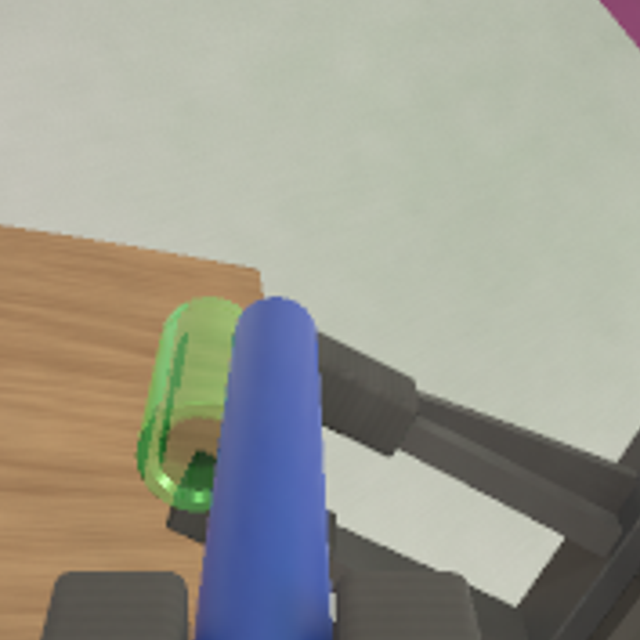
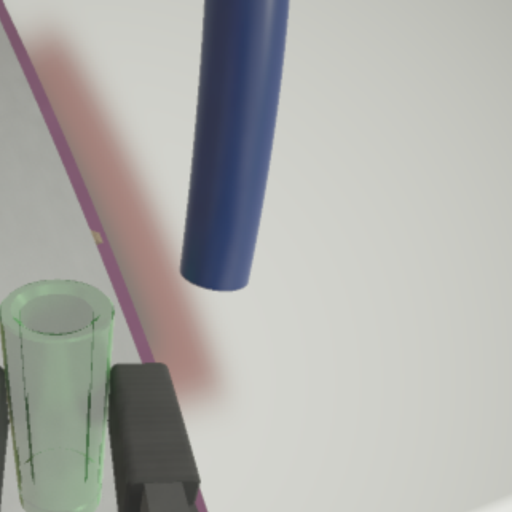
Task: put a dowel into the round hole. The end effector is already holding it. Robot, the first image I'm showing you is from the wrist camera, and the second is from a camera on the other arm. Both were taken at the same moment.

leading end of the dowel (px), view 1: [275, 335]
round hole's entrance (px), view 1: [198, 458]
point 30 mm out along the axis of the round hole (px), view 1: [188, 558]
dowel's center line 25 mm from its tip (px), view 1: [272, 403]
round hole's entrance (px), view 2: [56, 306]
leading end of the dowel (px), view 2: [214, 274]
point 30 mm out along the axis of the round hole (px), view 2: [54, 128]
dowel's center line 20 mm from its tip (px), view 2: [231, 156]
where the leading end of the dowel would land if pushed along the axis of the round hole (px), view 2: [207, 309]
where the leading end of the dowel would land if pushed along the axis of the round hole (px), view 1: [274, 319]

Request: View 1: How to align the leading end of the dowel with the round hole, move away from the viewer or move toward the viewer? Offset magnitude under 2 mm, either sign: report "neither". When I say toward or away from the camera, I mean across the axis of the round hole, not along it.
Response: away

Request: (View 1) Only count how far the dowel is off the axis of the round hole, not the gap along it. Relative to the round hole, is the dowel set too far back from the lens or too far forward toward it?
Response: Too far forward toward the lens, 23.4 mm.

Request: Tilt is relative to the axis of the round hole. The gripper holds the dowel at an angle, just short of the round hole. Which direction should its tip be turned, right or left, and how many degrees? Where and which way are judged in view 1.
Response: Left, 2 degrees

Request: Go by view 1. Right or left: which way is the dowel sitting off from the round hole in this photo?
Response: right

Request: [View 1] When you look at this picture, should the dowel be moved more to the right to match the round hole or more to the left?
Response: left

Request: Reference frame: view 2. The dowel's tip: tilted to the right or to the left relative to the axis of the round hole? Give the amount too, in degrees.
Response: 0°
